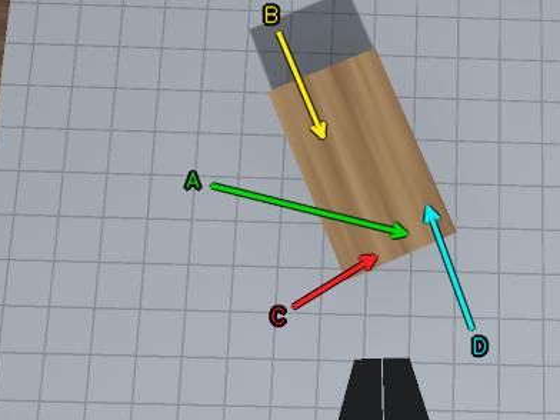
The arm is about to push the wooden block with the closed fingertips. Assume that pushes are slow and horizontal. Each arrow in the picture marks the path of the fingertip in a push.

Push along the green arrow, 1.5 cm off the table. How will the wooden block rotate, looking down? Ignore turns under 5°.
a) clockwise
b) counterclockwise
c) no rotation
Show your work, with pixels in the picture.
The push goes from [212, 185] to [405, 233].
In the picture, it goes mostly right.
The center of mass is at [361, 164].
The push's line passes below the center of mass.
Pushing right, below the center of mass, turns it counterclockwise.
Answer: b
